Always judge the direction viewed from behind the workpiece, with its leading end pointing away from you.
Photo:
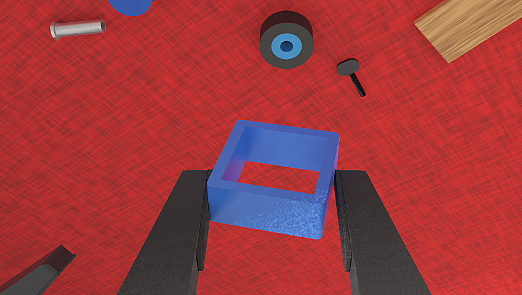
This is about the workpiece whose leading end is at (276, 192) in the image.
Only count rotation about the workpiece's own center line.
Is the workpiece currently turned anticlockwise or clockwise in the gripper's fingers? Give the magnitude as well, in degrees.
clockwise, 13°

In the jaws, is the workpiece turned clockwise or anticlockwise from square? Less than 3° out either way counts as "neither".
clockwise
